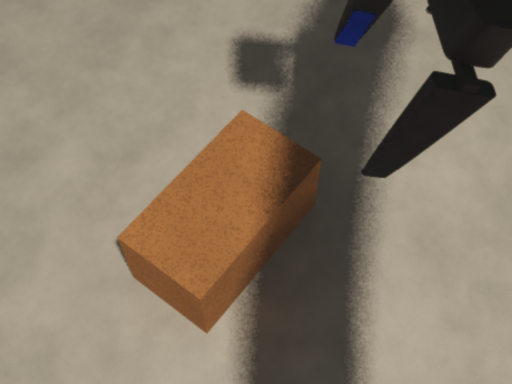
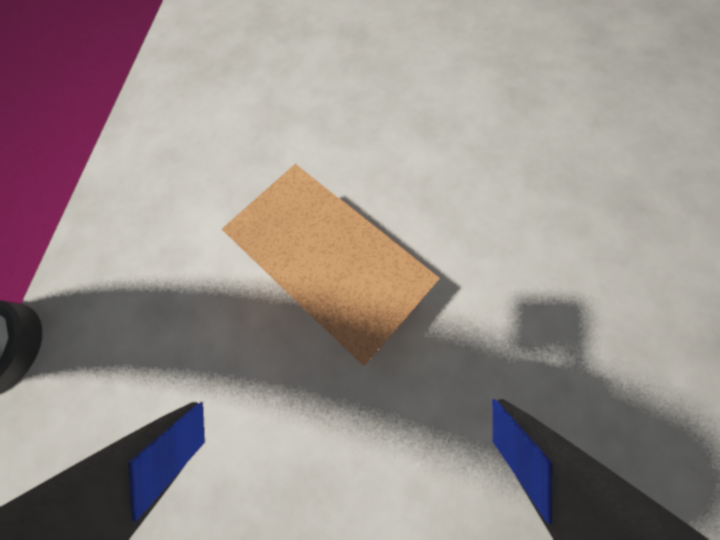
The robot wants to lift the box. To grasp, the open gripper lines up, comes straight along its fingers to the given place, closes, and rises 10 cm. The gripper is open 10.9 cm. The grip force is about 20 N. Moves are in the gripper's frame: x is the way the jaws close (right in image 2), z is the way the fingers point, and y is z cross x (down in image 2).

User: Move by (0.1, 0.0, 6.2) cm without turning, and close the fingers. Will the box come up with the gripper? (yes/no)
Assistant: no

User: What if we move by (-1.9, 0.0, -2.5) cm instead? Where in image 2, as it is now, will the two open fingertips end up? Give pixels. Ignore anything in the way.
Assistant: (94, 470) and (462, 470)

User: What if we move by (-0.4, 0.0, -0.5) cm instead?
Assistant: (186, 430) and (488, 429)
